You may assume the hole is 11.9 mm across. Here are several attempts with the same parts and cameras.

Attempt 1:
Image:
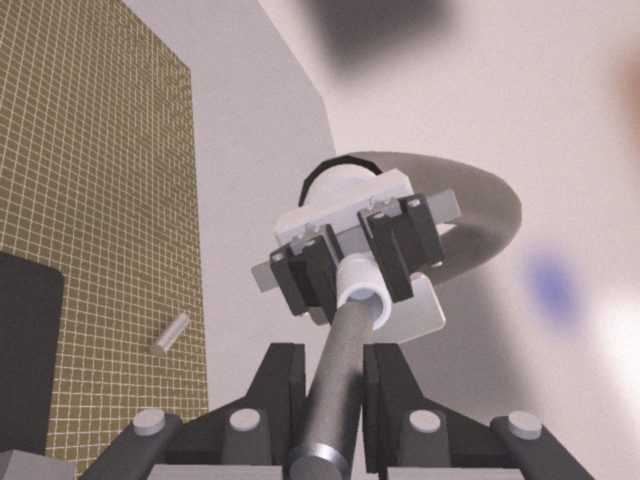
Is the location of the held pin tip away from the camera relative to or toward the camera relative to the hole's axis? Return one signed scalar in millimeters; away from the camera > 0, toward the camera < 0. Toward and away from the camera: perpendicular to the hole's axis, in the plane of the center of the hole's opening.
1.5
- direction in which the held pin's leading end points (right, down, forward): [0.18, -0.28, 0.94]
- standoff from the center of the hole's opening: 2.4 mm

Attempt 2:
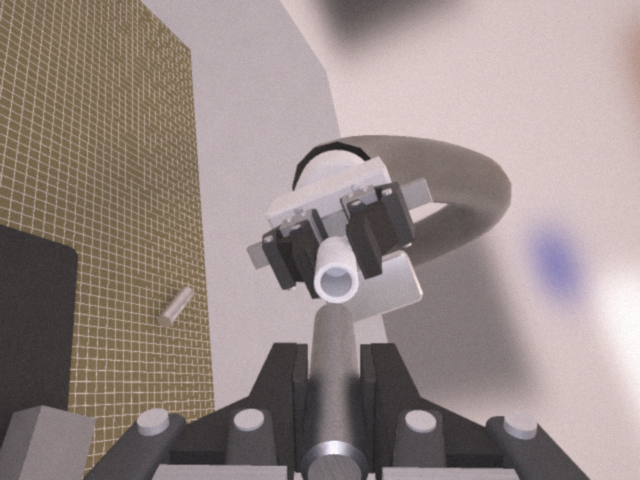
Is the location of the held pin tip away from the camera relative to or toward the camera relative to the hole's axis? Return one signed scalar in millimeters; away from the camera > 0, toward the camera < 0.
-1.4
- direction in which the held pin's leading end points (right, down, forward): [0.03, -0.26, 0.97]
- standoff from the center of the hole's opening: 29.4 mm
